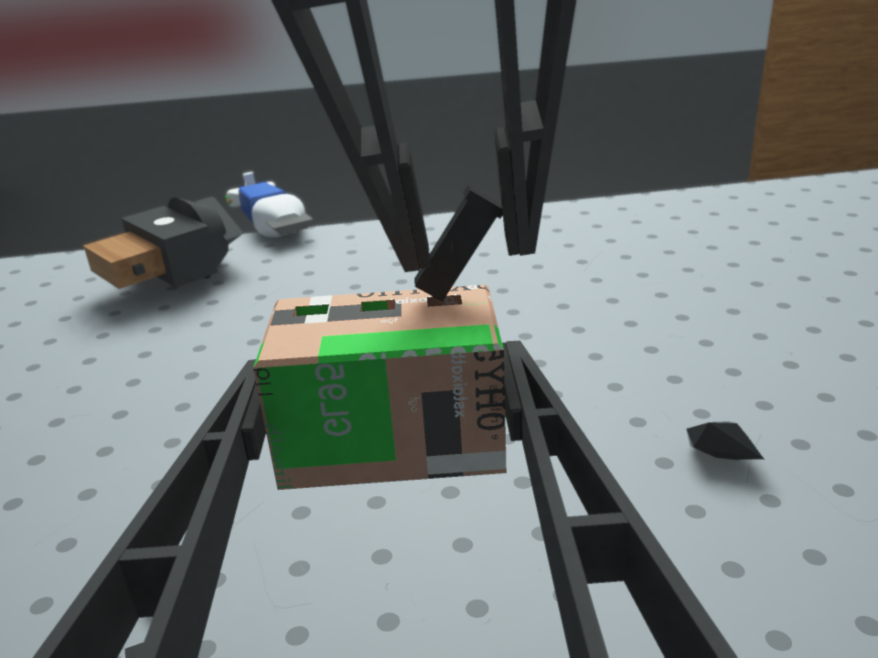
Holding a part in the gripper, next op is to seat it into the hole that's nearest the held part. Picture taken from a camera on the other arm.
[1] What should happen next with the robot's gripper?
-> Swing the part's back end 34° left and 4° to the near side, pivoting on its leading end. Move the part 3 mm right and 1 mm to the near side. Then slide it straight in.
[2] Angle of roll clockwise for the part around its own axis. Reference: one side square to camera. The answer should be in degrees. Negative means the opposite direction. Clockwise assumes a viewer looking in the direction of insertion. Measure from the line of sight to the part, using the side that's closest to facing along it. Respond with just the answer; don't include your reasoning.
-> -13
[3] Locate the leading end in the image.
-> [427, 290]
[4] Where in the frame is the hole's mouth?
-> [444, 300]
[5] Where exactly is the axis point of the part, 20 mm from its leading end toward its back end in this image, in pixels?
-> [477, 212]
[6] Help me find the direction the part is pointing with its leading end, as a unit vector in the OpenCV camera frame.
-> [-0.51, 0.79, 0.33]
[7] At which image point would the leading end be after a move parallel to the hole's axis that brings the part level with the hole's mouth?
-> [428, 299]
